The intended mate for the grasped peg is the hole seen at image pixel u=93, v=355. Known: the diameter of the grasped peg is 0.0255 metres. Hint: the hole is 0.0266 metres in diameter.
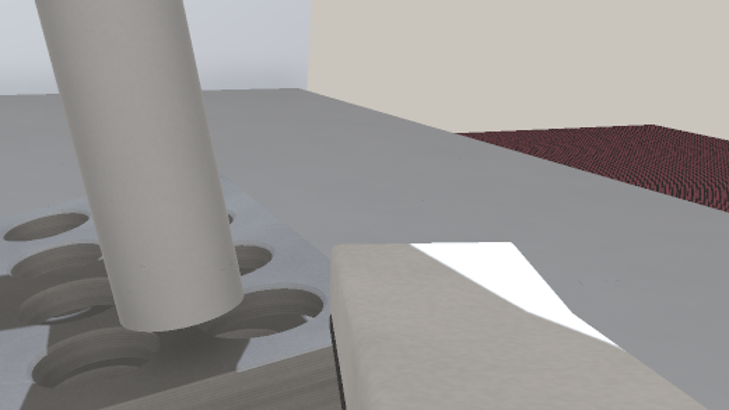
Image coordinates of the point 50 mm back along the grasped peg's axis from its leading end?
(120, 49)
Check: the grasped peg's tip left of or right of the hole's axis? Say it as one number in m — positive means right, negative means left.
0.0198
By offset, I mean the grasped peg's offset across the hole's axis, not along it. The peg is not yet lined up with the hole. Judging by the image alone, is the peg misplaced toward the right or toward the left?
Toward the right
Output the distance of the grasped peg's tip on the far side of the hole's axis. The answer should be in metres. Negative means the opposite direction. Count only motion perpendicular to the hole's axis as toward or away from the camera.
-0.0051
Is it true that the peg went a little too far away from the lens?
No
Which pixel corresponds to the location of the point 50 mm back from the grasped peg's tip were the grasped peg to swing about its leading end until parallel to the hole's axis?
(125, 49)
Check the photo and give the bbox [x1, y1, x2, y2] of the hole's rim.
[30, 328, 156, 386]
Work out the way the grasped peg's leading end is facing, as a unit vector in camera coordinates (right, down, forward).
[0.20, 0.90, 0.39]
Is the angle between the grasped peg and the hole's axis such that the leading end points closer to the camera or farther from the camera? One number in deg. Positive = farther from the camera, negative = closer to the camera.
-3
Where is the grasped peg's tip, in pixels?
(182, 306)
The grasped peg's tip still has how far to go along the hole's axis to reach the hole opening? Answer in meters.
0.0080 m
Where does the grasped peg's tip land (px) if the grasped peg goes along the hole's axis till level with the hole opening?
(189, 342)
